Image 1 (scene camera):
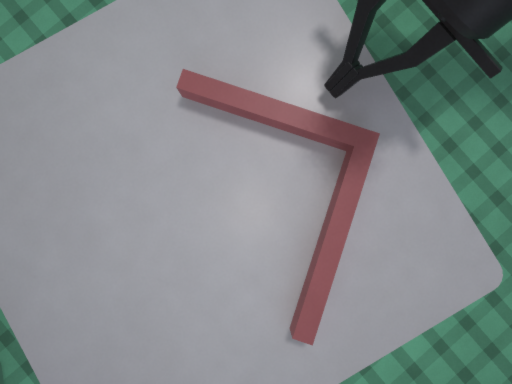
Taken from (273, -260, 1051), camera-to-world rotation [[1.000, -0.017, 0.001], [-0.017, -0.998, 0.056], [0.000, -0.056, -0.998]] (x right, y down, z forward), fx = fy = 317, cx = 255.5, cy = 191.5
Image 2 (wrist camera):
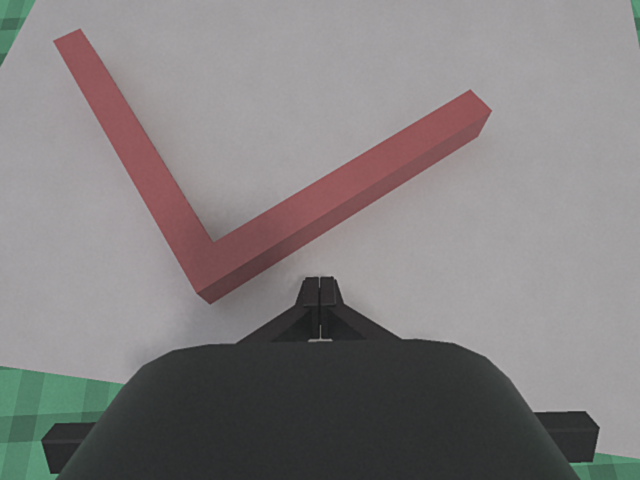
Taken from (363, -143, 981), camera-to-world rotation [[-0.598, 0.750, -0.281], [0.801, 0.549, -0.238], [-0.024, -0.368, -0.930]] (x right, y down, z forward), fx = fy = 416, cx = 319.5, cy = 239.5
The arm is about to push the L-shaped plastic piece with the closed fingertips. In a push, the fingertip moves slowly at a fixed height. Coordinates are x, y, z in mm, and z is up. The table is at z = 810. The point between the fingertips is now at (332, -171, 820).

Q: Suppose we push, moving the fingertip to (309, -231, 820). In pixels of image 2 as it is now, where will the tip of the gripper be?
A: (243, 175)

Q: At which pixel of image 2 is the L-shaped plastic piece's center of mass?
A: (238, 167)

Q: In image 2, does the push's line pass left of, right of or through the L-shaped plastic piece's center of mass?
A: Through it

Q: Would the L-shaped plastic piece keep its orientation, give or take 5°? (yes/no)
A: yes

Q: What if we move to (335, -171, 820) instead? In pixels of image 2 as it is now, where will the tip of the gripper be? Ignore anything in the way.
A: (314, 299)

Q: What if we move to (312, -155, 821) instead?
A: (381, 276)
